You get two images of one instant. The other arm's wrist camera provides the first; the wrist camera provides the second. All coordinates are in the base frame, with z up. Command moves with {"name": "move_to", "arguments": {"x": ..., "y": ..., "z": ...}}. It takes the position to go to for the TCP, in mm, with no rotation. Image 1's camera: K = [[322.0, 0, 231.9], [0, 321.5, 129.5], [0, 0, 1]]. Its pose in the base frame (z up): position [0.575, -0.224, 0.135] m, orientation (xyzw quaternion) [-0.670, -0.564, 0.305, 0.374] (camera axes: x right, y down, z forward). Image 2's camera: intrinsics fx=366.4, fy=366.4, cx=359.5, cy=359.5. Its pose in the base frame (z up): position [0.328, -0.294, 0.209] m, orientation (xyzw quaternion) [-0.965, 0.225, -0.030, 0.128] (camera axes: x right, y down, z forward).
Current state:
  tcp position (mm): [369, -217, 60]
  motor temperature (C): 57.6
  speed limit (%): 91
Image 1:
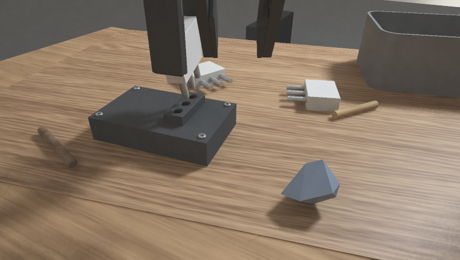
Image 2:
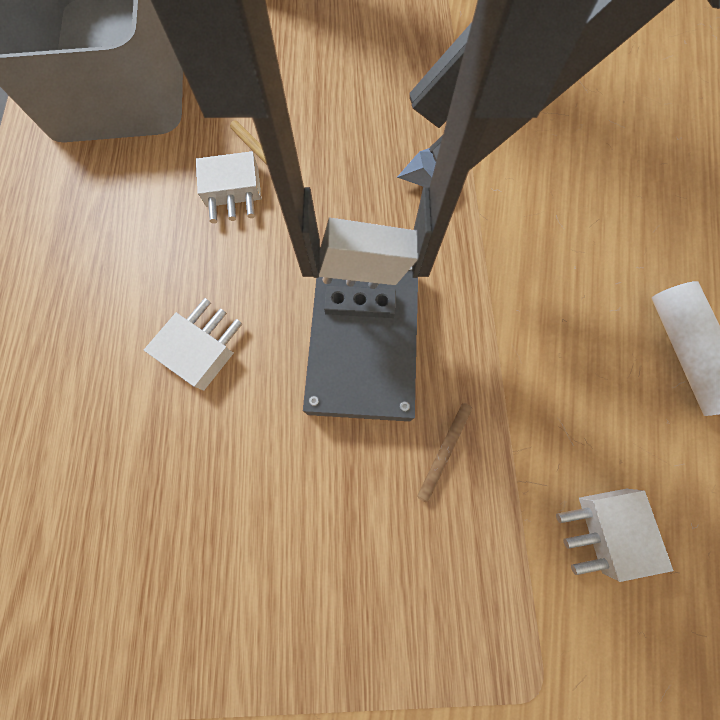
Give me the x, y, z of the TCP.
[369, -217, 60]

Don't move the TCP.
{"name": "move_to", "arguments": {"x": 369, "y": -217, "z": 60}}
